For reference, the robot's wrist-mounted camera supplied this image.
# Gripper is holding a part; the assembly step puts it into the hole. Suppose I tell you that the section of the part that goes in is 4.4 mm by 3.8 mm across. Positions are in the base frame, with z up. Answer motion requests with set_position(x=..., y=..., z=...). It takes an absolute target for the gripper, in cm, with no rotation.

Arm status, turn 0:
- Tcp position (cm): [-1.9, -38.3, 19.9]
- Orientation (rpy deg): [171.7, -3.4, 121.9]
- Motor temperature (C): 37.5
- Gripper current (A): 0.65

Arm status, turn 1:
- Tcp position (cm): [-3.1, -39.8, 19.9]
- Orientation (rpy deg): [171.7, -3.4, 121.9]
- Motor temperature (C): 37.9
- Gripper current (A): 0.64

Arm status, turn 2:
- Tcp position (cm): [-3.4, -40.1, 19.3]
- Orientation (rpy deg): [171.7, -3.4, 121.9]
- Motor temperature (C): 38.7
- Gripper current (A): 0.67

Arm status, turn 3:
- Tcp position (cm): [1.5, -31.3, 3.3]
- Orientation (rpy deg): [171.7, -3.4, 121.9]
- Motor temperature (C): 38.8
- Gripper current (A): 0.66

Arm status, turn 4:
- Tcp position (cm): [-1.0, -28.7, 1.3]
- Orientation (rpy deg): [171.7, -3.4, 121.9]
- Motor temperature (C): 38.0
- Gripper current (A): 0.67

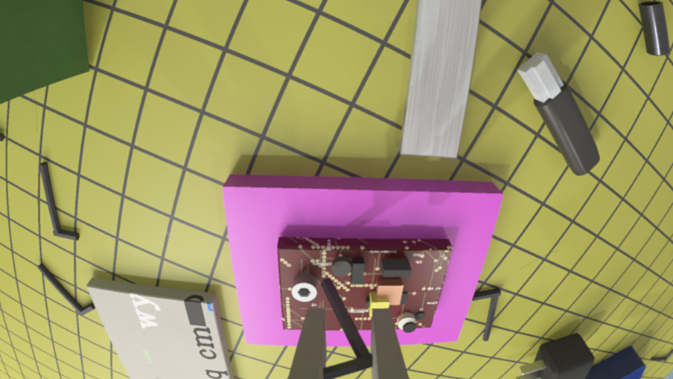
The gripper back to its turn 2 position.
set_position(x=-3.4, y=-40.1, z=19.3)

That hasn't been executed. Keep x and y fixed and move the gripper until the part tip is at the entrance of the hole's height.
set_position(x=-1.0, y=-28.7, z=1.0)

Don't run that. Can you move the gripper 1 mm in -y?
set_position(x=-1.0, y=-28.8, z=1.3)
